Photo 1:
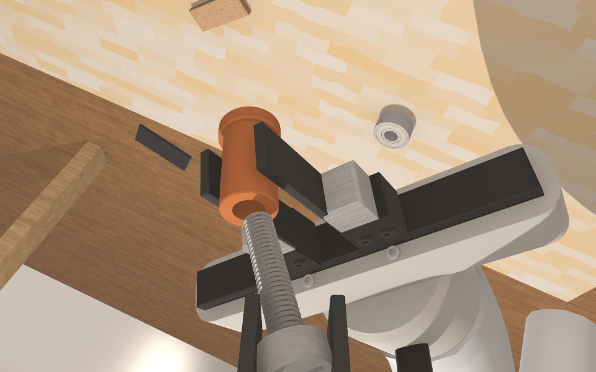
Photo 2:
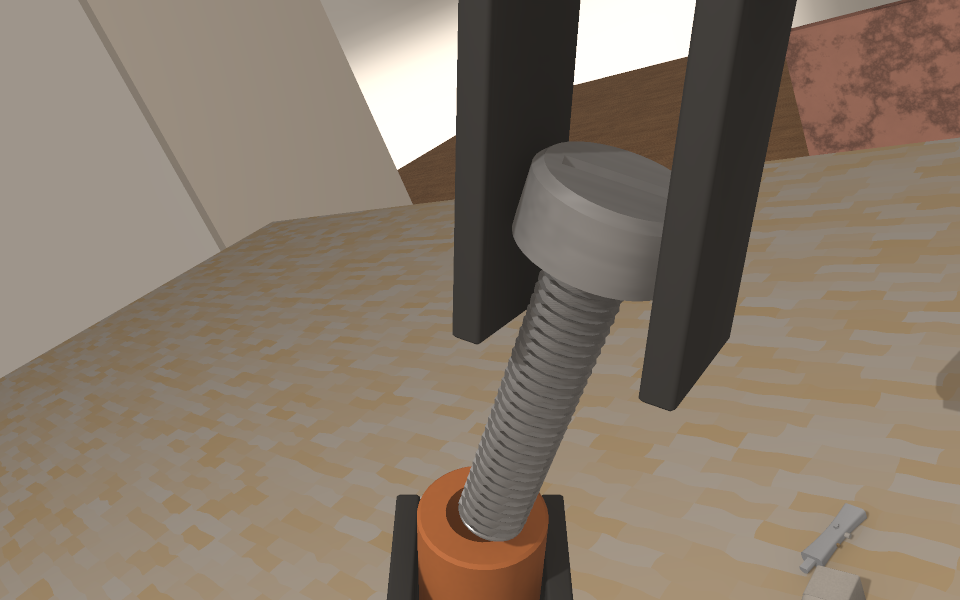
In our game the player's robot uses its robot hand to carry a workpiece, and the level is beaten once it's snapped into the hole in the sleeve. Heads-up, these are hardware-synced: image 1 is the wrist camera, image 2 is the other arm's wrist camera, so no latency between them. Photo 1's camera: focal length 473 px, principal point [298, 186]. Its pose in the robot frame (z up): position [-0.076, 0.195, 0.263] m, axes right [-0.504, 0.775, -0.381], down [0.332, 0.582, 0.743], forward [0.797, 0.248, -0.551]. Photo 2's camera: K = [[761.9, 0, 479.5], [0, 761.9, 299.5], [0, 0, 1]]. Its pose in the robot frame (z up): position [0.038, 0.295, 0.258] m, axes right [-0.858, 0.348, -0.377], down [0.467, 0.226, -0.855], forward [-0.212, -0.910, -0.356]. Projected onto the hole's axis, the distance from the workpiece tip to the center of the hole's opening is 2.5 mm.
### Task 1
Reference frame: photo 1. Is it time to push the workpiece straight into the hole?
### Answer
No. Swing the workpiece's tail end 10.5° left and 7.3° away from the camera, pivoting on its tip. Move the workpiece 2 mm left and 1 mm toward the camera. Then push it straight in.
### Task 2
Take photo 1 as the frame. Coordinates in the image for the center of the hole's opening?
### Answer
[249, 210]
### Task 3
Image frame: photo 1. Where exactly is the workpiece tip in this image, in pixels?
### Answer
[257, 221]
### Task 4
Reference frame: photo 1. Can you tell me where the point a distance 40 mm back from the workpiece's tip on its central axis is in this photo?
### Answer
[295, 365]
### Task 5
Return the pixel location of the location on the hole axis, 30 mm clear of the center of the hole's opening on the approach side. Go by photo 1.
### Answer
[248, 319]
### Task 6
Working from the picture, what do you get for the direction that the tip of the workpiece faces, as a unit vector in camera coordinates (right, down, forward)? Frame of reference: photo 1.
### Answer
[-0.25, -0.66, 0.71]
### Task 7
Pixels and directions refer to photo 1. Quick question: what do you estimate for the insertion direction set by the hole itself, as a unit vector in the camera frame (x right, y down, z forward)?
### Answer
[-0.06, -0.76, 0.65]
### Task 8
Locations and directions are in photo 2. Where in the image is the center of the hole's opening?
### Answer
[482, 511]
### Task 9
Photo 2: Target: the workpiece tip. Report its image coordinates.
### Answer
[491, 514]
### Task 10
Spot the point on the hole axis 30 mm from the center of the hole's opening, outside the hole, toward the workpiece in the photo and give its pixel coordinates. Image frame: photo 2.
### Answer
[491, 298]
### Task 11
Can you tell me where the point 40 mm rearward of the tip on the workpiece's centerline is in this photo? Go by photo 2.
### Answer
[613, 205]
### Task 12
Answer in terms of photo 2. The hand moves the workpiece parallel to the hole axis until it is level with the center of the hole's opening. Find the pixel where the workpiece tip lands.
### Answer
[490, 528]
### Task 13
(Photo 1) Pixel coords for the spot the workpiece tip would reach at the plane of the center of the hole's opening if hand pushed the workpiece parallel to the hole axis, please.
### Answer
[257, 213]
